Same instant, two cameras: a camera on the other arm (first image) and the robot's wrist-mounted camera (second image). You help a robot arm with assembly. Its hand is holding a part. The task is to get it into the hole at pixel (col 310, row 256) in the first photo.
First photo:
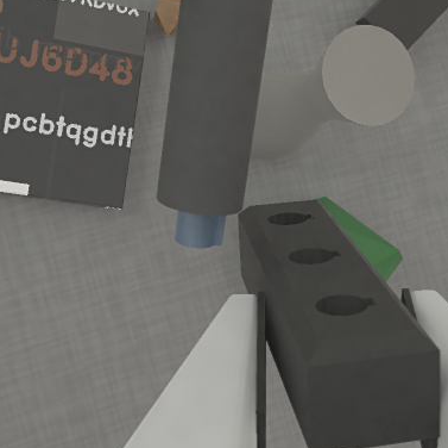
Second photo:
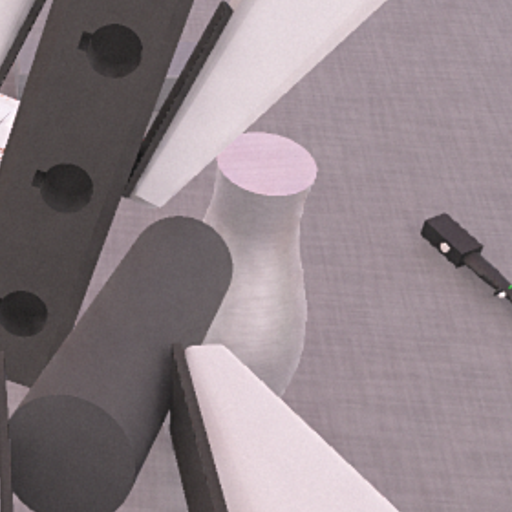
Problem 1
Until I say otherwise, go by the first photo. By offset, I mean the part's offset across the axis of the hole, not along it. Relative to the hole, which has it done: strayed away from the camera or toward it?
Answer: toward

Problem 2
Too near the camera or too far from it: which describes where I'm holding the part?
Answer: Too near the camera.

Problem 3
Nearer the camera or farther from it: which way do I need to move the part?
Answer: Farther from it.

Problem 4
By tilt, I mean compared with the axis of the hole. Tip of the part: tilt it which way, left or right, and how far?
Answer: 11.1° to the right

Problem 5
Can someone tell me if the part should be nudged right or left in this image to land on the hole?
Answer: It should be nudged right.

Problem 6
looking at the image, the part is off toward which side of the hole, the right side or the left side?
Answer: the left side

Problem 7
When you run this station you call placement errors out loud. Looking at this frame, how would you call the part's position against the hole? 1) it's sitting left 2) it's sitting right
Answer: 1
